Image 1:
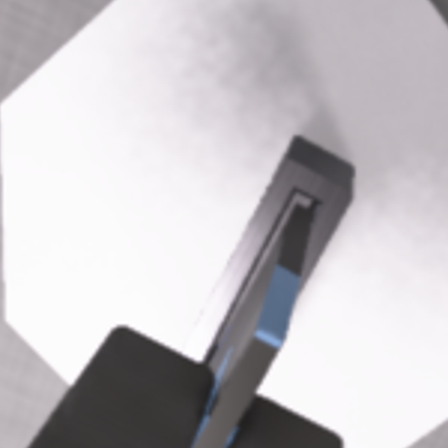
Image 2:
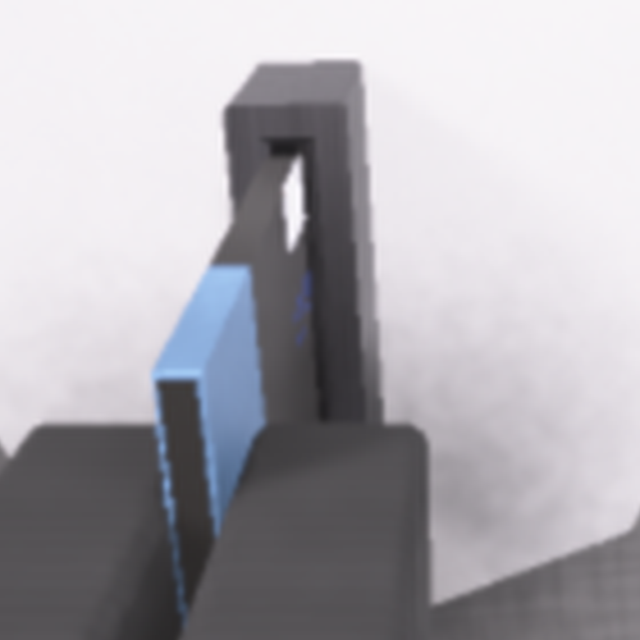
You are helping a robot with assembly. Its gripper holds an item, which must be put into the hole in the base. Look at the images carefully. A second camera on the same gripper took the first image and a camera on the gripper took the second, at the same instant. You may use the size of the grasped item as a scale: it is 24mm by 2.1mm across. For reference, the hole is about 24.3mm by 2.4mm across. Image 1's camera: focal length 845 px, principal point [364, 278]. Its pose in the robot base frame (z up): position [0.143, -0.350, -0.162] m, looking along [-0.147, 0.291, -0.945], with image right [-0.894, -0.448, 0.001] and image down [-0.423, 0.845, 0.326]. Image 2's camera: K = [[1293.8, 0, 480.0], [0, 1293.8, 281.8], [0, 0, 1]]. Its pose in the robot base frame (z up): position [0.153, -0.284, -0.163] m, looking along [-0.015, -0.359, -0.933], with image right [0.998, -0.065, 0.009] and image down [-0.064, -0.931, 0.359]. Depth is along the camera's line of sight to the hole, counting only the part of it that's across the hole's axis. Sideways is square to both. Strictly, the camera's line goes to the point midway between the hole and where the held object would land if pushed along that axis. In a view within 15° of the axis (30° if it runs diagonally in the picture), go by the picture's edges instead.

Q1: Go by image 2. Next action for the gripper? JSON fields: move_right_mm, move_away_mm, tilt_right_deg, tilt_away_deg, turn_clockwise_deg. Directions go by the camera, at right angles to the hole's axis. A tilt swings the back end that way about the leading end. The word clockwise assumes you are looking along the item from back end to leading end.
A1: {"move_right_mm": 0.1, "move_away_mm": 0.0, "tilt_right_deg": 0, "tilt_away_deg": 0, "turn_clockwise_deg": 0}

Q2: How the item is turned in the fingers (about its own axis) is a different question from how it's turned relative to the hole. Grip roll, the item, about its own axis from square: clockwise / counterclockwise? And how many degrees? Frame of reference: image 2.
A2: 1.5° counterclockwise
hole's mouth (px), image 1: [252, 301]
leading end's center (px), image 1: [251, 307]
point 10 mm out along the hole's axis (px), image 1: [238, 339]
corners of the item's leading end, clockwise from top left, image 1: [296, 200], [315, 211], [209, 406], [191, 397]
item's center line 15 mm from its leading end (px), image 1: [228, 371]
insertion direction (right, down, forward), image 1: [0.00, -0.33, 0.95]
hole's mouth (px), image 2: [301, 321]
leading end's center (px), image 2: [296, 332]
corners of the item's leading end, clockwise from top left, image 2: [265, 157], [298, 156], [324, 490], [294, 490]
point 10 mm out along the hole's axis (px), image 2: [281, 385]
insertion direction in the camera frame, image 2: [-0.01, -0.36, 0.93]
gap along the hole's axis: 1.8 mm
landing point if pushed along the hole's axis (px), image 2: [299, 321]
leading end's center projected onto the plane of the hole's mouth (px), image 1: [253, 301]
